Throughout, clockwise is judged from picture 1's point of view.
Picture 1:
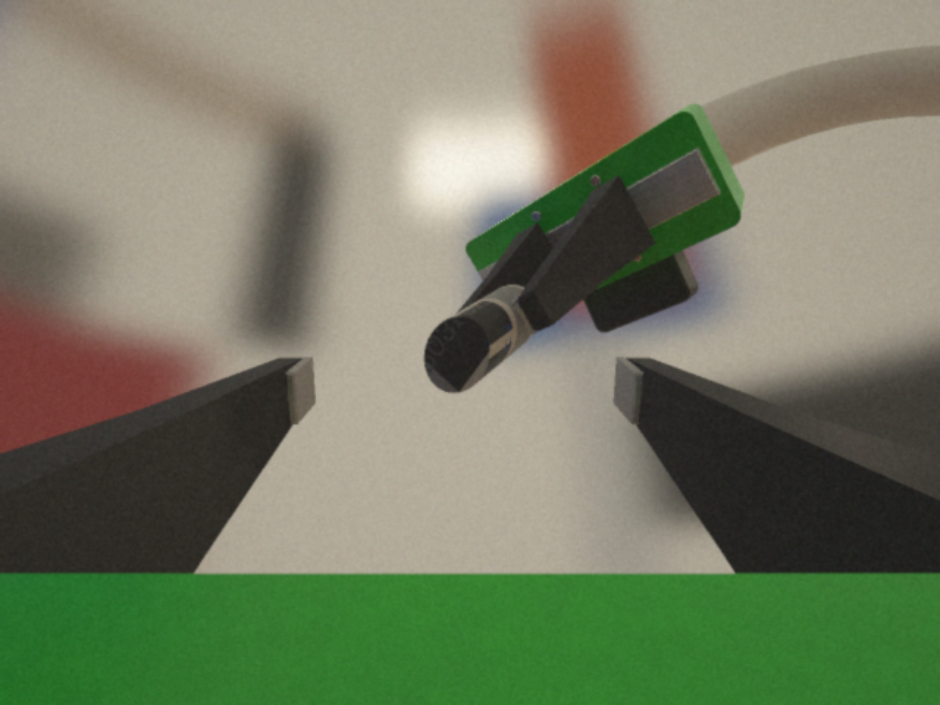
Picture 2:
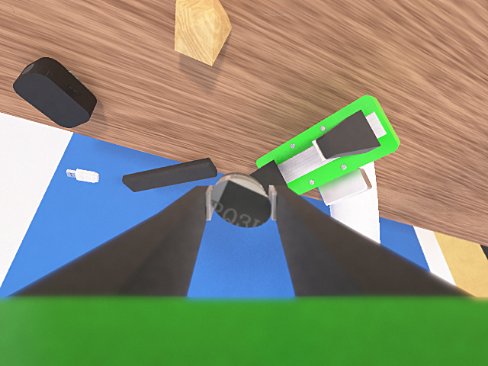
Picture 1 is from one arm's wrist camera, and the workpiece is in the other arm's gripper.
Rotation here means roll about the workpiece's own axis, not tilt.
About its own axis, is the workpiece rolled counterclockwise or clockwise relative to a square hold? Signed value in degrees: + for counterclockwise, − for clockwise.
24

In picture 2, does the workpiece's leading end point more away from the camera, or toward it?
Away
